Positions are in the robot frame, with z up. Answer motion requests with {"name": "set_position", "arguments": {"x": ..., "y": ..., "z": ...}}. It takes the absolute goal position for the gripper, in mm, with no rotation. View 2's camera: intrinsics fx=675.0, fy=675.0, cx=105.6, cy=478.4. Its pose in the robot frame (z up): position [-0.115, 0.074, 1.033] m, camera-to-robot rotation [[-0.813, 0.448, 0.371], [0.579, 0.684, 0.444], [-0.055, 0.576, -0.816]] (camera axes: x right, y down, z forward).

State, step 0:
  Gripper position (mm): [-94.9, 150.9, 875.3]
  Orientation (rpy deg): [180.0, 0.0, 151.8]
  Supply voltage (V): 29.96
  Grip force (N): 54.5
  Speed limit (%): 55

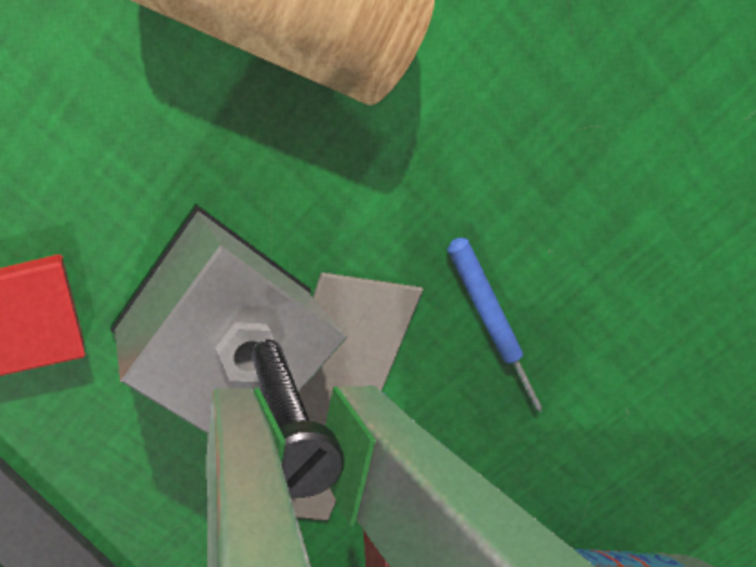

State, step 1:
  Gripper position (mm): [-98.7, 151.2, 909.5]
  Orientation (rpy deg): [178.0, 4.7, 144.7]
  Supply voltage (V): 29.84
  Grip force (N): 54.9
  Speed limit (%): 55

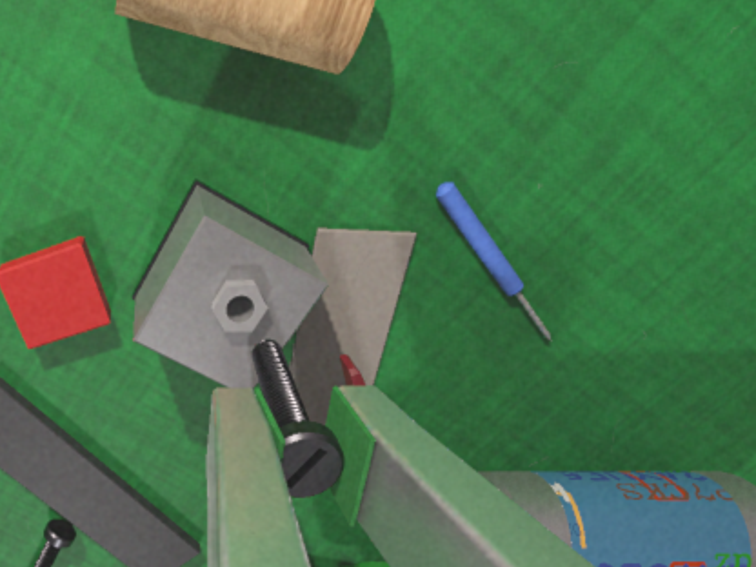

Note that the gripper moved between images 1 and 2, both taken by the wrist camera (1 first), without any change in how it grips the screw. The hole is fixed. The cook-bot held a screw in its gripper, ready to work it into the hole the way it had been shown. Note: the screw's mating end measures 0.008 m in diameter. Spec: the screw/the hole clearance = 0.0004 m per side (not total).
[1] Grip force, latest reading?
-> 54.9 N
